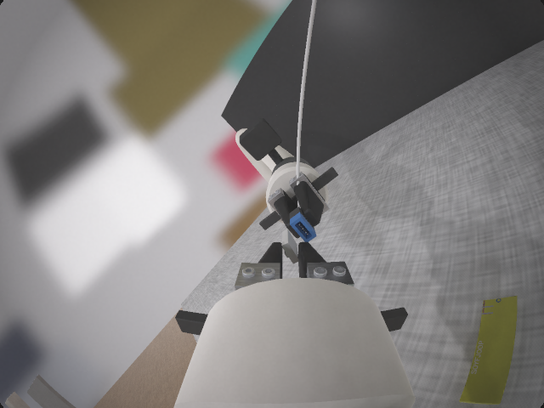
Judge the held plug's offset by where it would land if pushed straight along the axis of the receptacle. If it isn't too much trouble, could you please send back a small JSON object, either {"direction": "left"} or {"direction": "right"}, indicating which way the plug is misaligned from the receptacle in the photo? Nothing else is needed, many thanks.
{"direction": "left"}
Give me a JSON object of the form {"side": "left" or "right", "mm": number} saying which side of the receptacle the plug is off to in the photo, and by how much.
{"side": "left", "mm": 10.9}
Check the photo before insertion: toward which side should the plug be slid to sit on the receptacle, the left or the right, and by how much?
The right, 10.9 mm
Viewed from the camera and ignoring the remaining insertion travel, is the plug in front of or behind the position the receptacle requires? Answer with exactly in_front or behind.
behind
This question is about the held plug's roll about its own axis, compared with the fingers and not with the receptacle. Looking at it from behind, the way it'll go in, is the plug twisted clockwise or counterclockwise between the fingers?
counterclockwise
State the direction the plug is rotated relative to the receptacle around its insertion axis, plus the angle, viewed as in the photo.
clockwise, 9.7°
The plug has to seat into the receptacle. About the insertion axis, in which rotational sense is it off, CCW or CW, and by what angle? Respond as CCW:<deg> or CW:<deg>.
CW:9.7
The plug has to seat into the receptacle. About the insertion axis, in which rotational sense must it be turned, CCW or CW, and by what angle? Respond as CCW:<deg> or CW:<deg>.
CCW:9.7
